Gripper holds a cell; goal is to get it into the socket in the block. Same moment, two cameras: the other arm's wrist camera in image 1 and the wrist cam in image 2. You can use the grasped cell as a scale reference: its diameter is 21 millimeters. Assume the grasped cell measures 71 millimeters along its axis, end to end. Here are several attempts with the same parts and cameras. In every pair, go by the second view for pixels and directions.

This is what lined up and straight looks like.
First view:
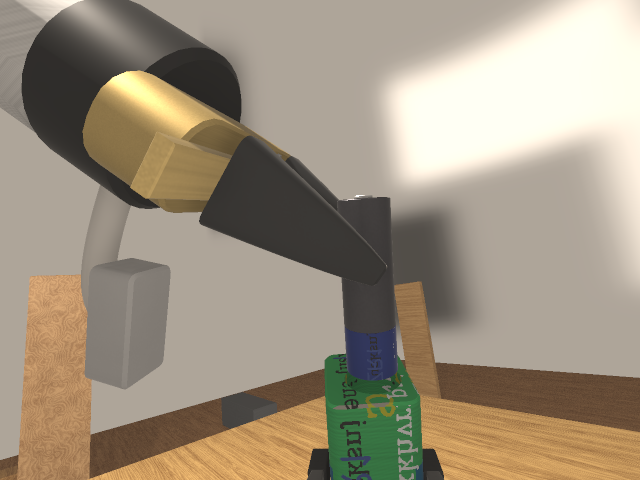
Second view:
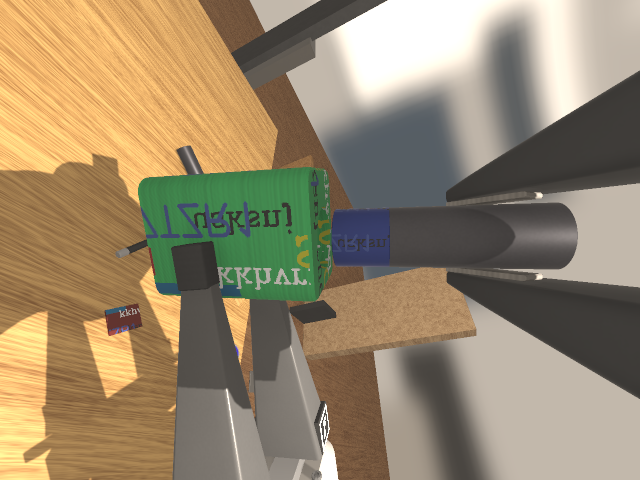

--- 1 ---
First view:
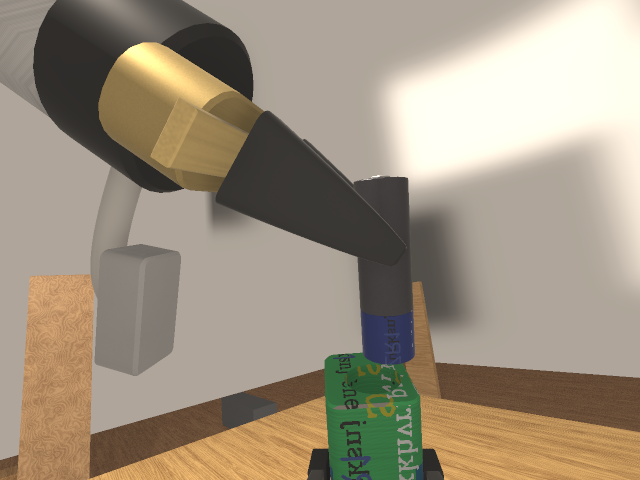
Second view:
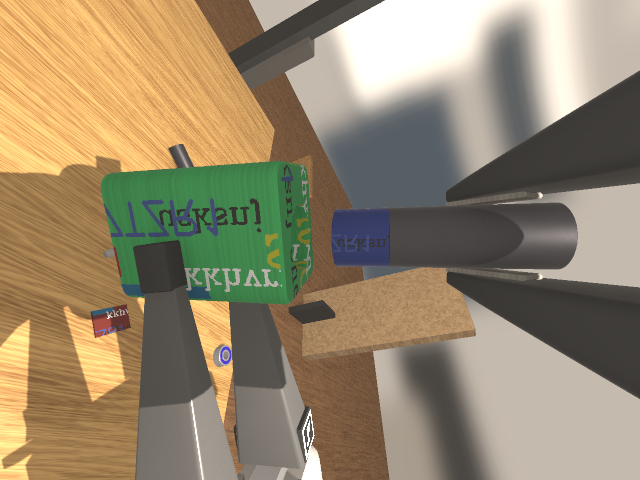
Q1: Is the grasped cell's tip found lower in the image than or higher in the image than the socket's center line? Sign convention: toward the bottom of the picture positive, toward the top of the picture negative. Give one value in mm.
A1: 0

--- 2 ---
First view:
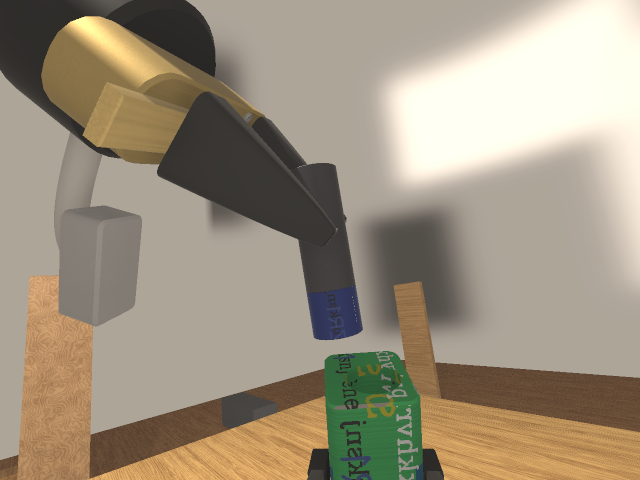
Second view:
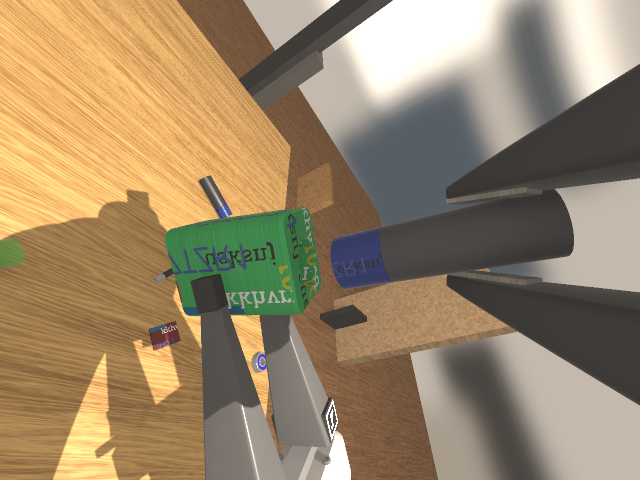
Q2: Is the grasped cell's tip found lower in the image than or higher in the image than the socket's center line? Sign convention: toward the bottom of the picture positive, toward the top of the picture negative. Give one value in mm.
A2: 1

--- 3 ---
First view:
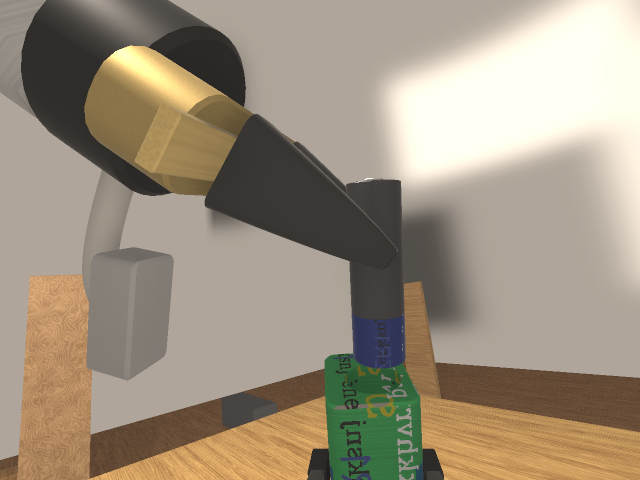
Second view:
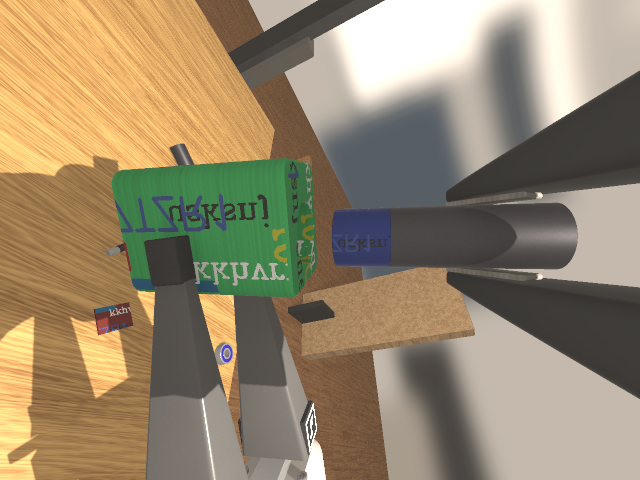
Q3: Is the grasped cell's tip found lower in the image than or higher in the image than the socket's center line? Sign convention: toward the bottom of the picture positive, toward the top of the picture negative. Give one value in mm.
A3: 2

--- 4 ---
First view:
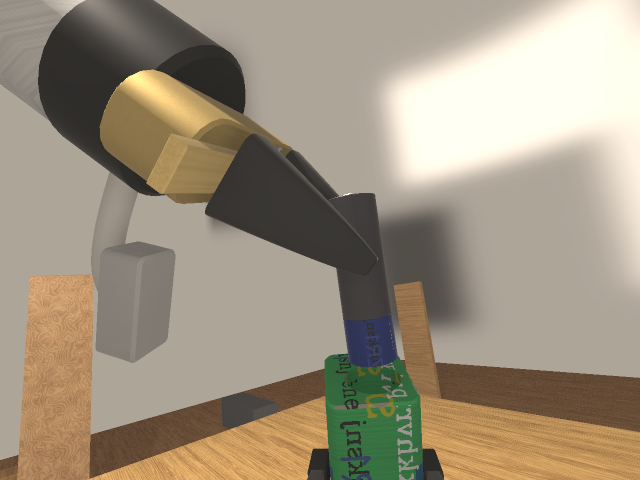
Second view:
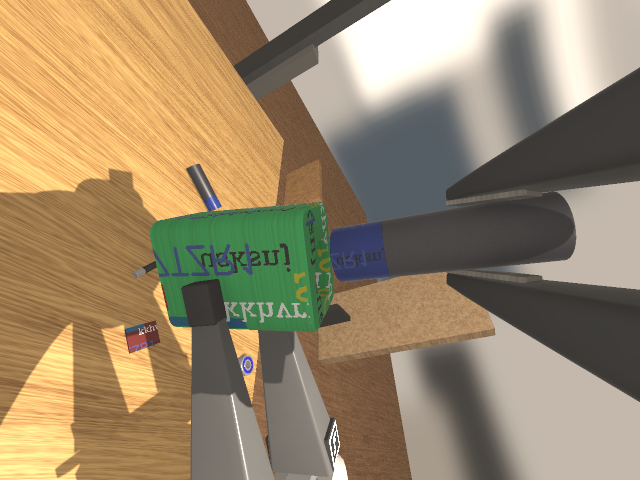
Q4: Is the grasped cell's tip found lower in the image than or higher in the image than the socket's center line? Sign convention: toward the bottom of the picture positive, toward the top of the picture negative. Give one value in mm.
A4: -5

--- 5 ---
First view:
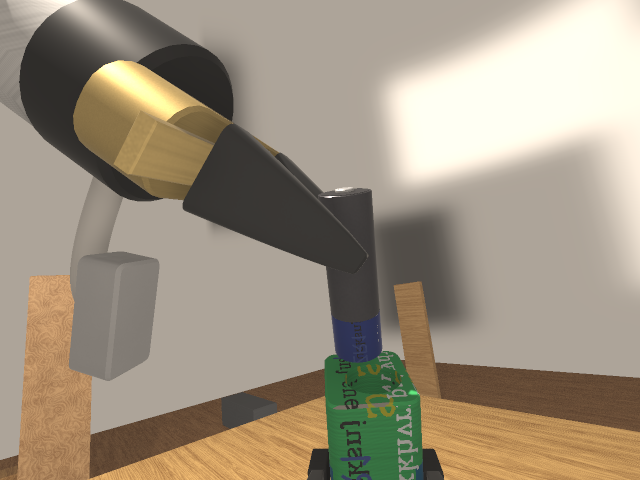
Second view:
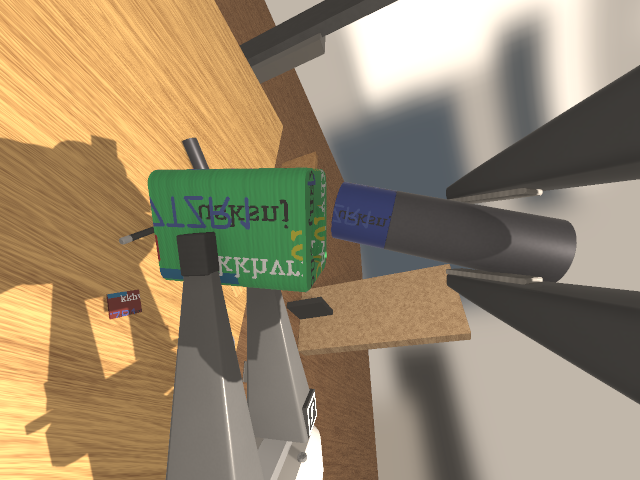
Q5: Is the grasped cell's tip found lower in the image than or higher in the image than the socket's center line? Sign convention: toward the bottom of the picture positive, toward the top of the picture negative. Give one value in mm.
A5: -9
